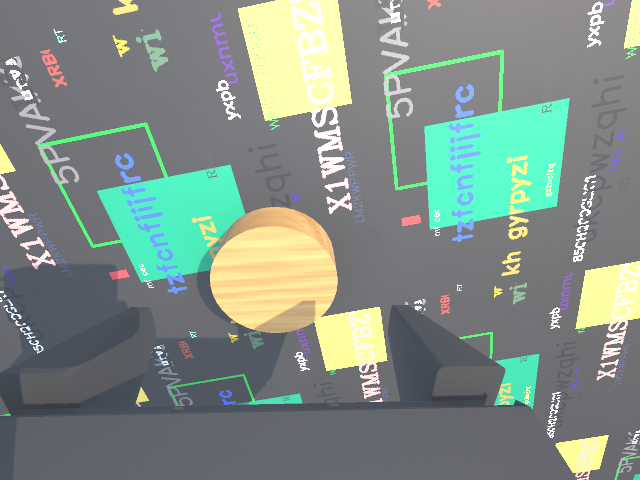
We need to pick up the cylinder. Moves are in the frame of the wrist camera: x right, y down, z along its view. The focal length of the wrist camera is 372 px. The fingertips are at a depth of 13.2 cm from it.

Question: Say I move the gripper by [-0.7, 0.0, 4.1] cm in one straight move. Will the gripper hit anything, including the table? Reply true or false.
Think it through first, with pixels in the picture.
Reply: Path of the gripper's tip: [273, 320] to [270, 301]
Height above the table: 8.2 cm to 4.4 cm
Nothing is in the way.
Answer: false

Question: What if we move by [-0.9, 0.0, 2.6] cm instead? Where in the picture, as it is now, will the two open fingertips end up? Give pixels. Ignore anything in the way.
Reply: [160, 307] and [357, 306]

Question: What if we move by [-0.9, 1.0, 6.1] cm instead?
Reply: [189, 314] and [350, 312]

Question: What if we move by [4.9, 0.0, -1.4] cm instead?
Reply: [290, 331] and [547, 328]

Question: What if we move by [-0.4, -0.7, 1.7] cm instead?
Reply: [162, 295] and [371, 294]
